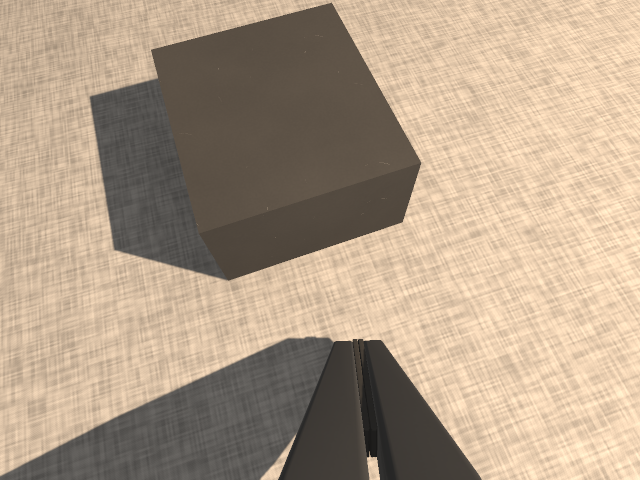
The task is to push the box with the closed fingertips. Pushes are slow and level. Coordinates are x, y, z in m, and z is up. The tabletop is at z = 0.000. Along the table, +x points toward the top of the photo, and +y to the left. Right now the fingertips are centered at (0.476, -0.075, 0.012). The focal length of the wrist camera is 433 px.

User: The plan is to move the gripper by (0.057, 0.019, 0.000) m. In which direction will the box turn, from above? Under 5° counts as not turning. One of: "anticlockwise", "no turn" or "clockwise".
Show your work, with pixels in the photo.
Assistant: The push goes from (357, 350) to (304, 208).
In the photo, it goes mostly up.
The center of mass is at (281, 139). Projected to the push's height, it's at (283, 152).
The push's line passes through the center of mass.
Pushing up, through the center of mass, slides it with almost no turn.
Answer: no turn

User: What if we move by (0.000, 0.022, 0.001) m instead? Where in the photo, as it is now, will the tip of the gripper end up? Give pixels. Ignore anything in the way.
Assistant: (293, 348)
